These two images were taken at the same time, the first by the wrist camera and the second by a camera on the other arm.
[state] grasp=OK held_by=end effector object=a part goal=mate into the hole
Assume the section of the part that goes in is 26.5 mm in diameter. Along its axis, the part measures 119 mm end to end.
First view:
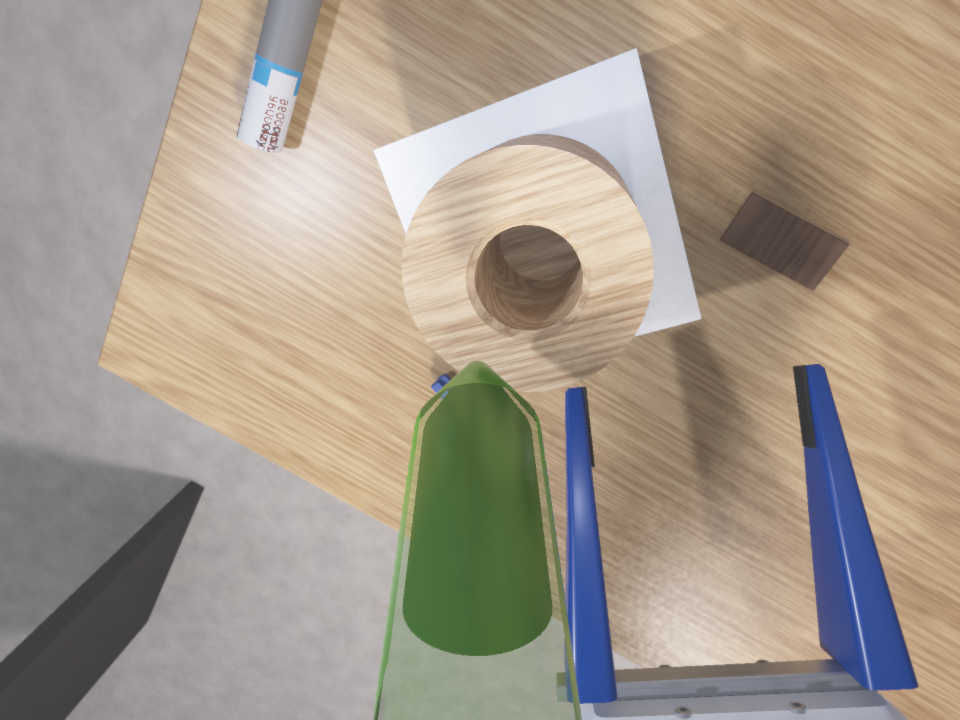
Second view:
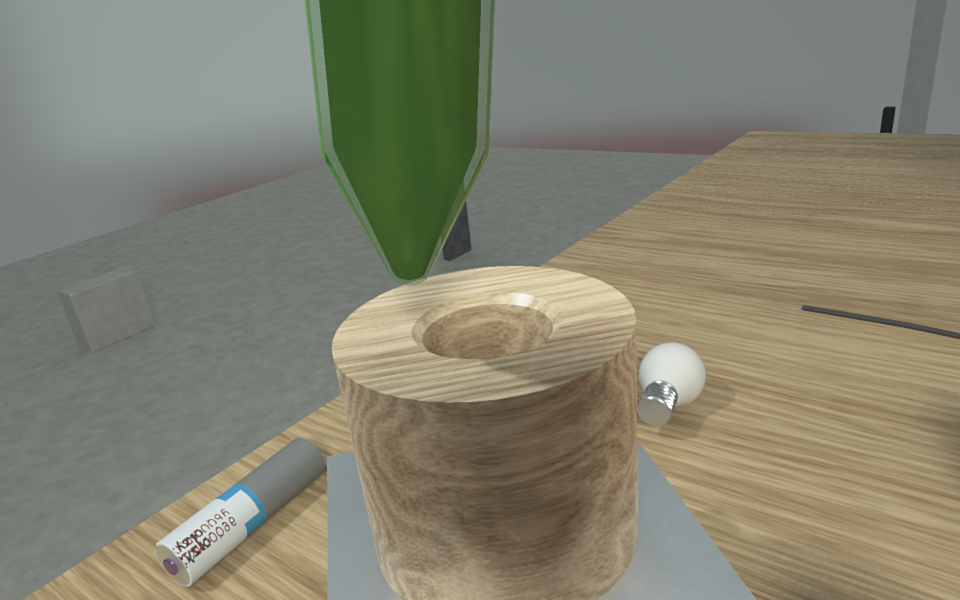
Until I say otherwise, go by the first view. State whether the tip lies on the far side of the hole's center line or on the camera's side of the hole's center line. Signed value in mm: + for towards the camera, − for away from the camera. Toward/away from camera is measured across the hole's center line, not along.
-20.1
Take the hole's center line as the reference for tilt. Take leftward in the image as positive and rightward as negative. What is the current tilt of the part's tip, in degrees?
12°
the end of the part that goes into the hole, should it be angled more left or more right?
right
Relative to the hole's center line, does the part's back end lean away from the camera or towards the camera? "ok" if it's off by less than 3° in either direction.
away
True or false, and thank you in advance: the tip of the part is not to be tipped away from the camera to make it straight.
False
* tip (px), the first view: x=477, y=372
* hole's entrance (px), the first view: x=527, y=281
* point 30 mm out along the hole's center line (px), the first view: x=514, y=319
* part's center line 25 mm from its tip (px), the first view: x=477, y=439
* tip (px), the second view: x=409, y=275
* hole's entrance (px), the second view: x=486, y=322
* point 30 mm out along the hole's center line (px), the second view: x=470, y=183
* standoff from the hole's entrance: 18.6 mm
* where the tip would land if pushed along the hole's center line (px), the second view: x=423, y=365
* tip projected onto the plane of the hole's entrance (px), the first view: x=488, y=344
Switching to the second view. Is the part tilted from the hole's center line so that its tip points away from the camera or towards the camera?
away
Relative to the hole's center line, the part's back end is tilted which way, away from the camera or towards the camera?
towards
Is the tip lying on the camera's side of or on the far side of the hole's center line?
camera's side
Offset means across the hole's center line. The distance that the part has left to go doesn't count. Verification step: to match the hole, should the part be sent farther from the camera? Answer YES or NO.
YES
